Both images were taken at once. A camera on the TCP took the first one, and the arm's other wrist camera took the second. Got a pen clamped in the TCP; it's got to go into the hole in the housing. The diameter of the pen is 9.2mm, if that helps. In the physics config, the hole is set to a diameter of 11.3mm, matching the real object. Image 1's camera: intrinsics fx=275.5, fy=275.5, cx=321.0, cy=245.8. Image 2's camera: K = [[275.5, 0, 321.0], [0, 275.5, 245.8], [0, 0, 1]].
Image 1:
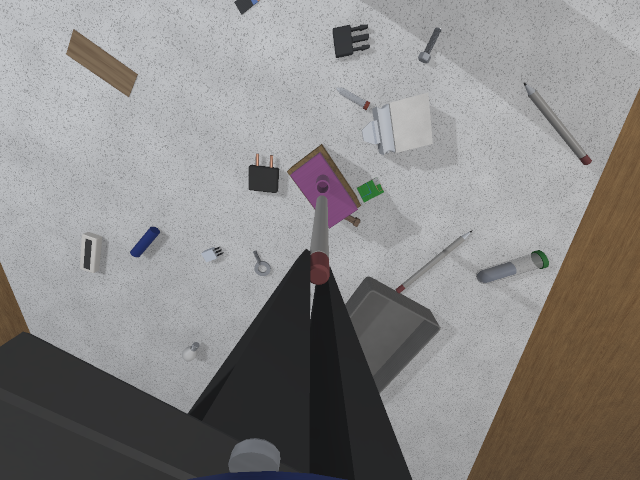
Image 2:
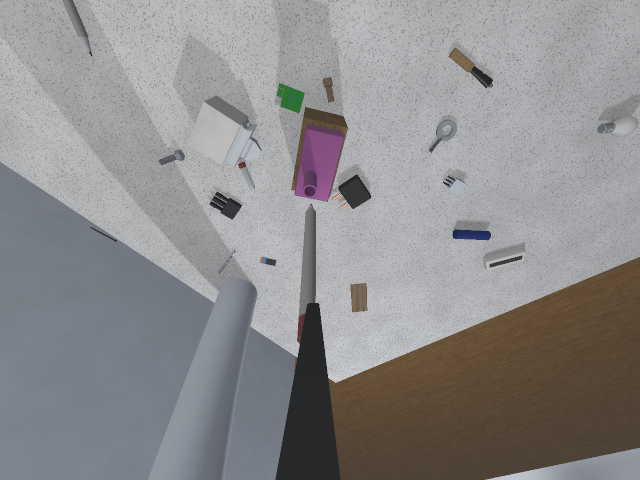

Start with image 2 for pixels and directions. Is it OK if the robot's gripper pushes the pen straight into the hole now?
No. Move the pen 2 mm to the left and 2 mm away from the viewer. Then guide it straight in.

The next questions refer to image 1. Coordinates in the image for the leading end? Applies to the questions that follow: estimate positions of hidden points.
[322, 196]

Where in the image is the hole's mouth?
[322, 187]

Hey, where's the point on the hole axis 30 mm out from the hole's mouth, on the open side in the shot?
[322, 193]

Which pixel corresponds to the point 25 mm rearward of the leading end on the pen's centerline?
[321, 203]

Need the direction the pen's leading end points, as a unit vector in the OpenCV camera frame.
[0.01, -0.38, 0.92]

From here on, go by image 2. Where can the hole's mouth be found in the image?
[309, 191]

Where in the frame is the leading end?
[311, 203]

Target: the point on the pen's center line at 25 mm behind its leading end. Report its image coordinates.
[310, 217]

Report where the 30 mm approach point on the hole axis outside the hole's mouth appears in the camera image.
[309, 205]

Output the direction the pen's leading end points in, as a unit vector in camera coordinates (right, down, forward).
[-0.01, -0.59, 0.81]

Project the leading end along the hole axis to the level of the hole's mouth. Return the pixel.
[311, 189]

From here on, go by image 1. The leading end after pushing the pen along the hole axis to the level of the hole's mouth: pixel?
[322, 189]
